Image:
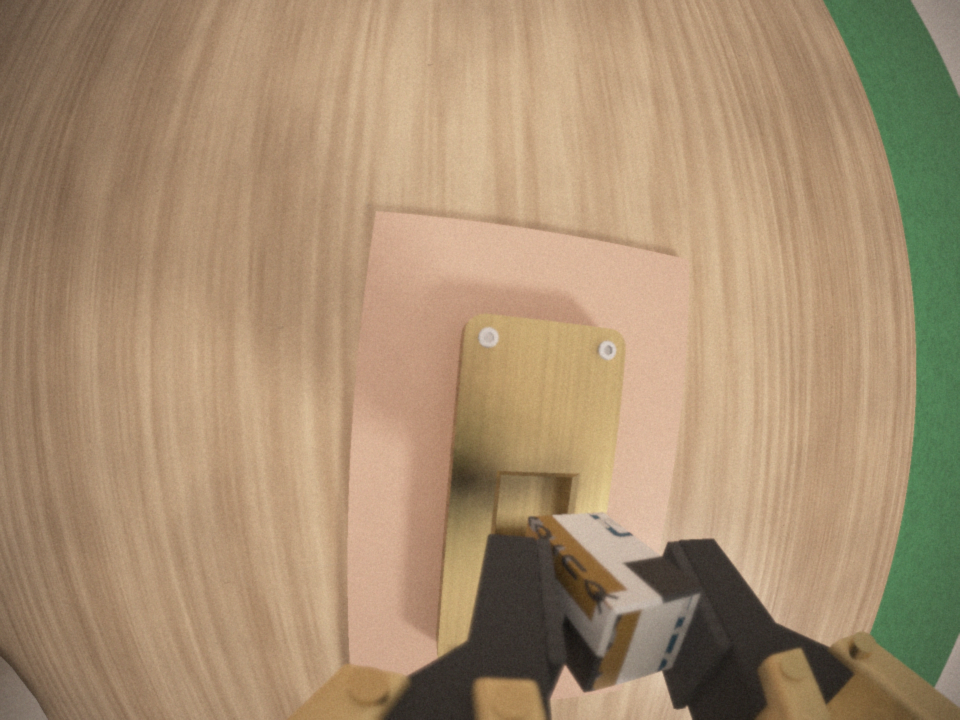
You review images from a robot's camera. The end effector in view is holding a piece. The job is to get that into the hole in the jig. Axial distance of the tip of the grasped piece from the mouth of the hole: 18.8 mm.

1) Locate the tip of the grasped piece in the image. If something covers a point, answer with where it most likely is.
x=559, y=549
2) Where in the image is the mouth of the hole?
x=534, y=513
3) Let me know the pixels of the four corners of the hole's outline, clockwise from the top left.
x=502, y=476, x=574, y=478, x=564, y=545, x=494, y=545
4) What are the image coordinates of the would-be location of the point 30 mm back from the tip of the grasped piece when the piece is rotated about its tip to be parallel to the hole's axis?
x=618, y=627
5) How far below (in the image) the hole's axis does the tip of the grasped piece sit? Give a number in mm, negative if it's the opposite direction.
1.6
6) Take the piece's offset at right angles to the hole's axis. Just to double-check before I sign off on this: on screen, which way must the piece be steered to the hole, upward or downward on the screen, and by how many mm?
Upward, 1.6 mm
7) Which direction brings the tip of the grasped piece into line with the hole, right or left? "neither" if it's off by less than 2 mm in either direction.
neither
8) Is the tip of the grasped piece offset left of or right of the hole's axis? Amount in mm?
right, 0.5 mm
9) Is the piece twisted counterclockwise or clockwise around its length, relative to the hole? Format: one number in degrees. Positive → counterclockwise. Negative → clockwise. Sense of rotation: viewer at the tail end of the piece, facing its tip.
0.0
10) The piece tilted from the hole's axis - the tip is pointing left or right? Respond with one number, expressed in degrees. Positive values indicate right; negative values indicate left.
-7.4
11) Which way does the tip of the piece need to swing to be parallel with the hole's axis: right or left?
right
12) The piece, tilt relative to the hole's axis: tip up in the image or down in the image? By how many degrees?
up, 5.1 deg
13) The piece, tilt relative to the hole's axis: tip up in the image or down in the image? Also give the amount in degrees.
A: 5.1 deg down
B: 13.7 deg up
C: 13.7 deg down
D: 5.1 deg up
D
